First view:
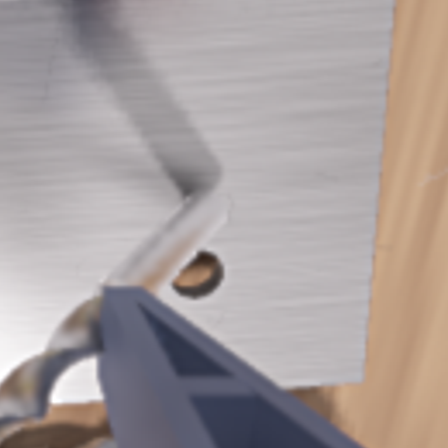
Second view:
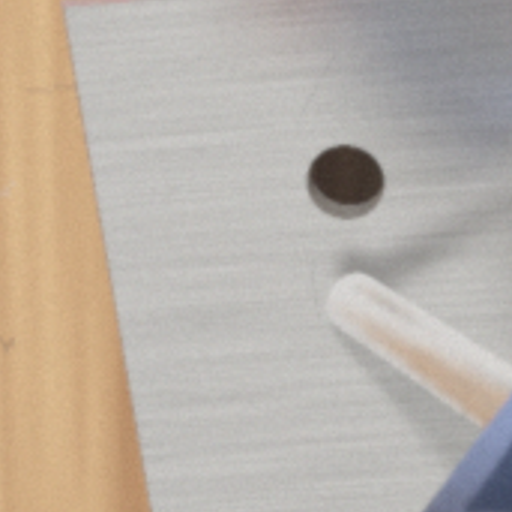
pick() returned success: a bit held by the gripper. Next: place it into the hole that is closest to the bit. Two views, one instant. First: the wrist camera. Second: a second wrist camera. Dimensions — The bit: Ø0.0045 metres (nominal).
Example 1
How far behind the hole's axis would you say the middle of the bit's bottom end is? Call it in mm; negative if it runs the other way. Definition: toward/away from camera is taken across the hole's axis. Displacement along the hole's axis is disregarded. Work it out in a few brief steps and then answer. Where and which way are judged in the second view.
The second view: leading end at (350, 299), hole at (345, 182)
The first view: leading end at (207, 208), hole at (196, 274)
Let g be the gap along the axis, d the offset away from the second view's camera, and s the offset to the right in the second view
s ≈ 2.3 mm
In the second view it looks 8.6 mm out along the axis: 0.34 g + 0.94 d - 0.03 s = 8.6
In the first view it looks -5.5 mm out along the axis: 0.5 g - 0.6 d - 0.62 s = -5.5
Solving: g = 2.0 mm, d = 8.5 mm
Answer: +8.5
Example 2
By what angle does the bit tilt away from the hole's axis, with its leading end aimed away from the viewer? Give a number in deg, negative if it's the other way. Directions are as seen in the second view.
+10
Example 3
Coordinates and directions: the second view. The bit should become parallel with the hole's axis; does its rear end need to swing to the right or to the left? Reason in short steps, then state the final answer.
Leading end at (350, 299)
20 mm back along its center line: (491, 393)
If it were straight, that would be at (325, 421)
The difference has a component of 158.4 px to the right
At about 14.95 px/mm, that's 158.4 / 14.95 = 10.6 mm
Its rear end leans asin(10.6 / 20) = 32° that way, so its leading end points to the left
Answer: left
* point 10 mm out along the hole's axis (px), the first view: (221, 317)
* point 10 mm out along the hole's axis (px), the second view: (333, 229)
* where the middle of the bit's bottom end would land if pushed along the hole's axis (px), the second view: (352, 288)
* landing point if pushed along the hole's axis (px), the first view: (202, 200)
